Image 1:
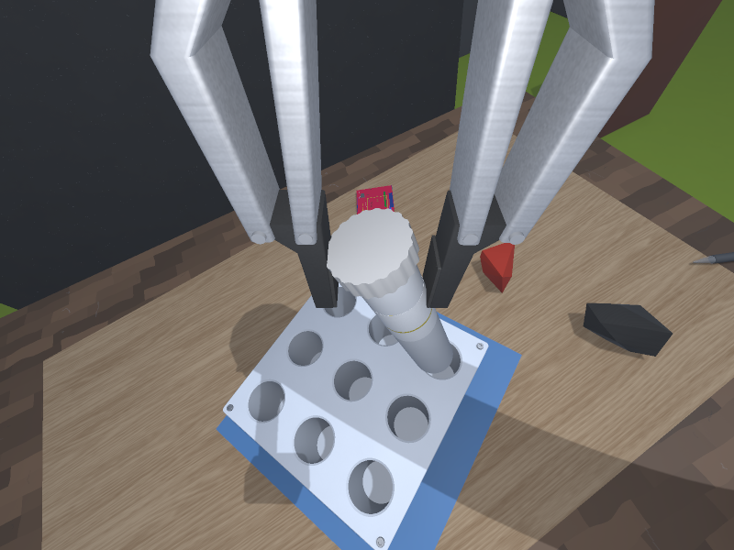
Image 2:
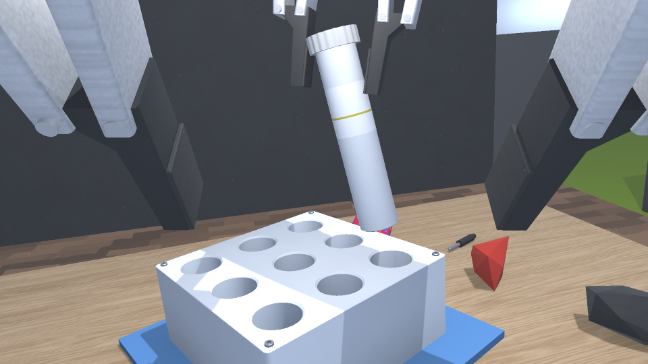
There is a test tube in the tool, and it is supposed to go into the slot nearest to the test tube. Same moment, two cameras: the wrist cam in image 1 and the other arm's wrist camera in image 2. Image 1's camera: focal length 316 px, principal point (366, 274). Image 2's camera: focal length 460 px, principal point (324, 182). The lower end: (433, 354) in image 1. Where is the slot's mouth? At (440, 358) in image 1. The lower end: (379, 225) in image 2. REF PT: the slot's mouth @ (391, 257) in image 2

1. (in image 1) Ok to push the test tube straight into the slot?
No. Tilt the test tube's upper end 11° right, pivoting on its lower end. Move the test tube 0.54 cm right and 0.55 cm away from the camera. Then slide it straight in.
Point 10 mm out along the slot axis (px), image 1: (441, 354)
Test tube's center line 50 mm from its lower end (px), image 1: (417, 328)
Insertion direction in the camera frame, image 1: [0.16, 0.50, 0.85]
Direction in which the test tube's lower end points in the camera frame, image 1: [0.35, 0.50, 0.80]
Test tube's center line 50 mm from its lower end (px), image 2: (362, 157)
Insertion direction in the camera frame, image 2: [0.08, 0.96, 0.27]
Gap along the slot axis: 2.64 cm
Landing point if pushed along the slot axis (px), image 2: (381, 259)
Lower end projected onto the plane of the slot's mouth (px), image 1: (432, 364)
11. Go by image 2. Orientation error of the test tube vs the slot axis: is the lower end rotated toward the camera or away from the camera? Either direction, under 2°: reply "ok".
Toward
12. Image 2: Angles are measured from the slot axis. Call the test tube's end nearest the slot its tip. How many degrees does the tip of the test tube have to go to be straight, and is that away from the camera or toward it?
3°, away from the camera
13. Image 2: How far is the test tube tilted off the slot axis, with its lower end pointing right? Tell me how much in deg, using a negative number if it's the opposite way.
11
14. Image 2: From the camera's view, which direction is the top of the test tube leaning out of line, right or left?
Left
